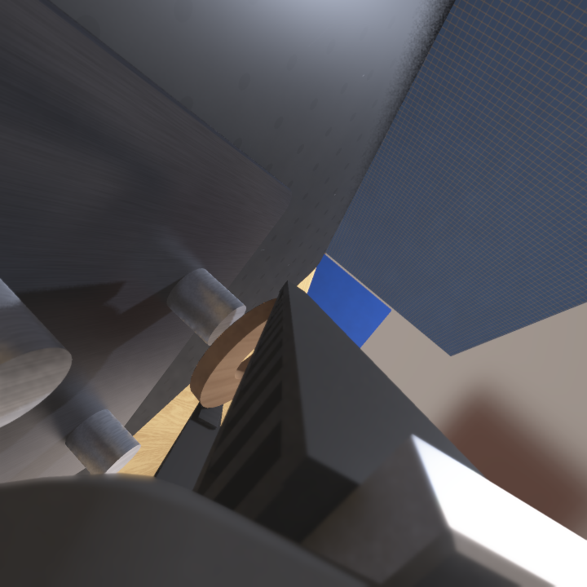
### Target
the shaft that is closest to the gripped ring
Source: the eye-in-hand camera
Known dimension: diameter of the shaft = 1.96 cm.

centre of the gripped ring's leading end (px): (246, 347)
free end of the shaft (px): (227, 325)
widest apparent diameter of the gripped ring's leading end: 136 px
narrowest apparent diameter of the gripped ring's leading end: 46 px
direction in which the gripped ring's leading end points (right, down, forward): [-0.68, -0.64, 0.35]
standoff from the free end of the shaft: 10.8 mm
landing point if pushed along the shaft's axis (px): (225, 327)

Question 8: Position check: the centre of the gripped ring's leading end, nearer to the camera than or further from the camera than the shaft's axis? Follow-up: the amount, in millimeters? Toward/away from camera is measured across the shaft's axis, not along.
0.5 mm nearer

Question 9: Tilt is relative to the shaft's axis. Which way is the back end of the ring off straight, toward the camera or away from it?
Toward the camera, by 10.1°.

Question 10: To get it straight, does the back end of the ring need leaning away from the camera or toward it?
Away from the camera

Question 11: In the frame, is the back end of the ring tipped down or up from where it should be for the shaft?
down

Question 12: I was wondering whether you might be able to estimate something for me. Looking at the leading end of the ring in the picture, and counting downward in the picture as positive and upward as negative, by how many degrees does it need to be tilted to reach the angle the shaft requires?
+3.9°
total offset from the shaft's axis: 1.1 mm
